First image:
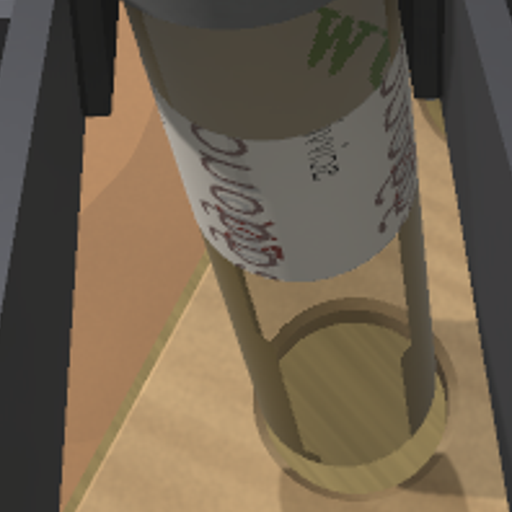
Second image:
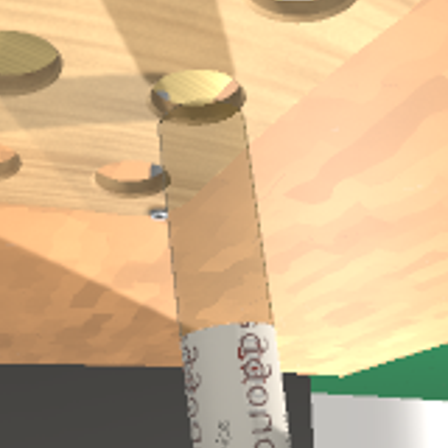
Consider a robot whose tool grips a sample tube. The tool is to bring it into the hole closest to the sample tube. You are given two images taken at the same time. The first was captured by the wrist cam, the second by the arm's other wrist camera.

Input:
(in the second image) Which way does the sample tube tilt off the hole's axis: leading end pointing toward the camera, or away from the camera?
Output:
Toward
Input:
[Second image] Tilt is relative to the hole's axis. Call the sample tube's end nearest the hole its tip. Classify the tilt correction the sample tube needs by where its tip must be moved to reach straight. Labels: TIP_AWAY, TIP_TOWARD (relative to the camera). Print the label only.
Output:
TIP_AWAY
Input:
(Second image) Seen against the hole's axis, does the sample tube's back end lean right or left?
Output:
Right
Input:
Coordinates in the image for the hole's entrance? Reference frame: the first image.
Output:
(356, 396)
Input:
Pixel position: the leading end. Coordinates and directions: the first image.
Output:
(346, 380)
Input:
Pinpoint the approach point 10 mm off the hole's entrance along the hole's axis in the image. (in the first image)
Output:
(358, 365)
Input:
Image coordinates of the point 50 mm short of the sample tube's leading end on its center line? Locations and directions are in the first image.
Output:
(295, 139)
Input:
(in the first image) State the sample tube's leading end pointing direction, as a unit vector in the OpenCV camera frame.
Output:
[0.07, 0.53, 0.84]
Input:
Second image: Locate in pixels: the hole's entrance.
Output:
(195, 99)
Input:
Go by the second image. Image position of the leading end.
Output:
(201, 119)
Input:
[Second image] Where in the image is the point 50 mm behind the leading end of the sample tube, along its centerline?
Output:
(231, 365)
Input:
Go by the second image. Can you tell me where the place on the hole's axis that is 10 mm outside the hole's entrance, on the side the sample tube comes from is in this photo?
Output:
(195, 139)
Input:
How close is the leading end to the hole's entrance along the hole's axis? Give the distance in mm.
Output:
5.2 mm
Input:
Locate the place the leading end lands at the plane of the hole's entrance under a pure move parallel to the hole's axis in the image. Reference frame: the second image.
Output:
(200, 99)
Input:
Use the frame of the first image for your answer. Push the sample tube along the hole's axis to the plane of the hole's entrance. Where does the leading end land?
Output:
(345, 396)
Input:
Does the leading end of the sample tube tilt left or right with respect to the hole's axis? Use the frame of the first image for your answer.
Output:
Right
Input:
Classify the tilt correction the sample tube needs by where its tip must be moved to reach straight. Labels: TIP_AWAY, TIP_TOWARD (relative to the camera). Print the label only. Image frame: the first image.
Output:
TIP_AWAY
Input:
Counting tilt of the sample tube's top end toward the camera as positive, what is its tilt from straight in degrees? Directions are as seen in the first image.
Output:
-2°
